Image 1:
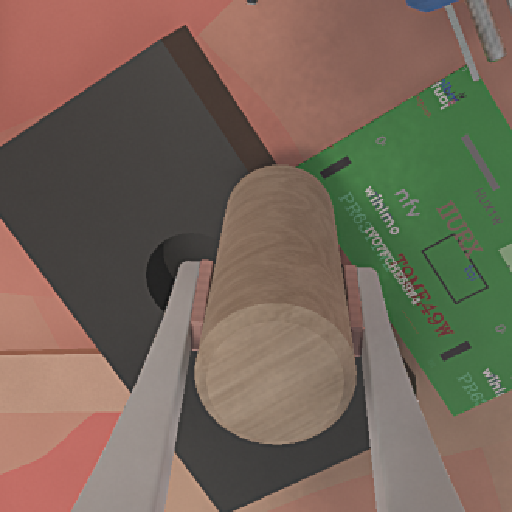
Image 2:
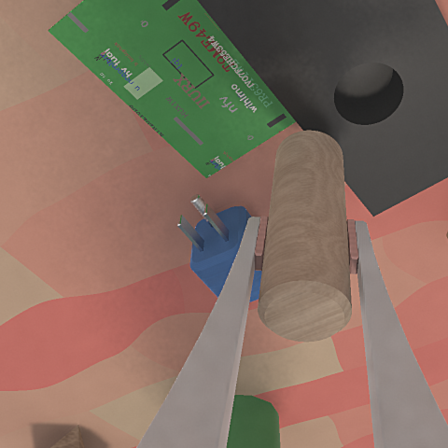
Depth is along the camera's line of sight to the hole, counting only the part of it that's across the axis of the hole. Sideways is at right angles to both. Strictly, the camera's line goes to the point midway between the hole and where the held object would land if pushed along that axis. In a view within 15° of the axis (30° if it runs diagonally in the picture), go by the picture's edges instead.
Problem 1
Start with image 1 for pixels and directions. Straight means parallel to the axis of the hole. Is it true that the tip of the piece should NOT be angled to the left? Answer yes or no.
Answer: yes
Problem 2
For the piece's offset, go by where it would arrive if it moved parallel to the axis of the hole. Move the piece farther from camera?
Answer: Yes
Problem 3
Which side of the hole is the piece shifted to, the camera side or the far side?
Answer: The camera side, 28.1 mm.
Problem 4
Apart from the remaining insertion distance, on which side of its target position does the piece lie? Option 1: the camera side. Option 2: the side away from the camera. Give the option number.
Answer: 1
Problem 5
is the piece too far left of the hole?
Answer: no
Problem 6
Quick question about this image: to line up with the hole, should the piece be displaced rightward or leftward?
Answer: It should be displaced leftward.
